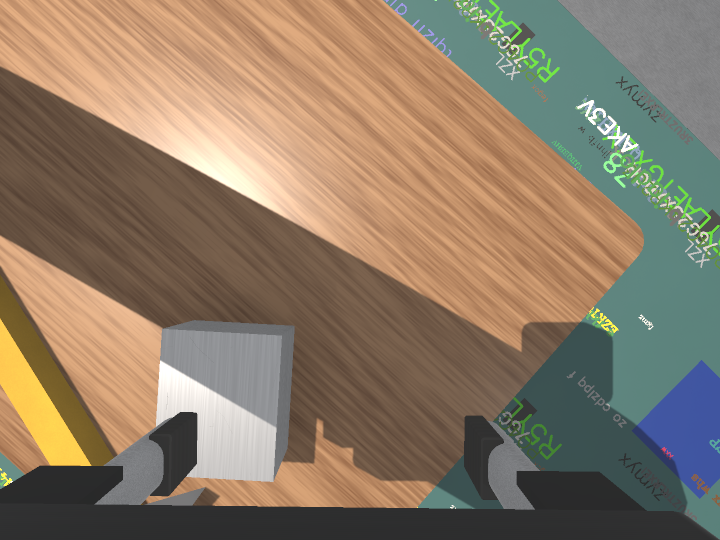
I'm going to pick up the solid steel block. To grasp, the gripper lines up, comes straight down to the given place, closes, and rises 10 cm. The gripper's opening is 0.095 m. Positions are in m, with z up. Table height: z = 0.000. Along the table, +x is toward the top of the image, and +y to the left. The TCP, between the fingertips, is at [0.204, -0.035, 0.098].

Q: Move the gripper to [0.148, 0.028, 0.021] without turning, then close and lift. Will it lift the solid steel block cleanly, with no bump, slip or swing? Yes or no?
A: No

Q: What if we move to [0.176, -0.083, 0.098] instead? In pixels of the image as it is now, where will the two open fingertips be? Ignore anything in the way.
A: [329, 518] and [596, 521]

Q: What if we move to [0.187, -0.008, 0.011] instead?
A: [214, 403] and [376, 405]
